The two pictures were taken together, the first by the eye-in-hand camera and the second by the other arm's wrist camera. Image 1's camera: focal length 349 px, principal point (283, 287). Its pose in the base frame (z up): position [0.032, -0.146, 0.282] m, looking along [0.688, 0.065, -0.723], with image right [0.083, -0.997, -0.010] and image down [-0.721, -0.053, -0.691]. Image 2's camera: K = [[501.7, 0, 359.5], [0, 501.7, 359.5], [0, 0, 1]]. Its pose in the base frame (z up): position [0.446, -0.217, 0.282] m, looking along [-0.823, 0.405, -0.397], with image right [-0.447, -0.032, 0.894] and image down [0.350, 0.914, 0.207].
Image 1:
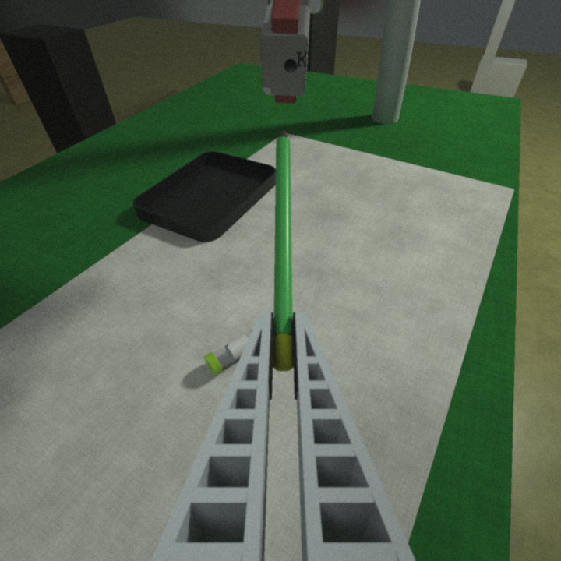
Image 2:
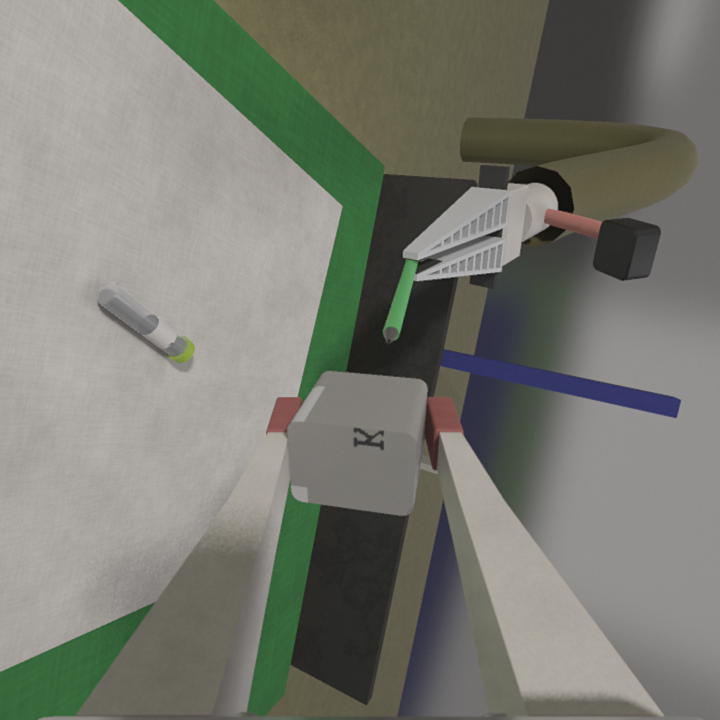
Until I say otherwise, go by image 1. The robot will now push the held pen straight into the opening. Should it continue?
Not yet. Tilt the held pen's tail end 5° left, pivoting on its leading end. Move the held pen 5 mm toward the camera. Then push it straight in.
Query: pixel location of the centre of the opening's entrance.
(290, 66)
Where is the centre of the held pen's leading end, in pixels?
(283, 128)
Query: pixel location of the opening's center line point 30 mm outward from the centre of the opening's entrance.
(287, 93)
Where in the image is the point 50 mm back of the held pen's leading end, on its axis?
(283, 193)
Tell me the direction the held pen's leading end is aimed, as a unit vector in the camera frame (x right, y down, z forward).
[0.00, -0.89, 0.46]
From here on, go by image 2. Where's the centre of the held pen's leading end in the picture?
(387, 344)
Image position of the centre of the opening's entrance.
(376, 399)
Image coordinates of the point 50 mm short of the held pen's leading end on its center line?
(399, 305)
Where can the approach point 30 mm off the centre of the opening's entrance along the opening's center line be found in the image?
(388, 366)
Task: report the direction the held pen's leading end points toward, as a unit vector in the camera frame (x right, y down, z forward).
[-0.18, 0.46, -0.87]
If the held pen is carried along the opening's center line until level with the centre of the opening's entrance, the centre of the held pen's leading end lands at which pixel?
(364, 399)
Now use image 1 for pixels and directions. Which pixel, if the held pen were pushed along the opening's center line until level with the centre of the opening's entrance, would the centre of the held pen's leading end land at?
(289, 73)
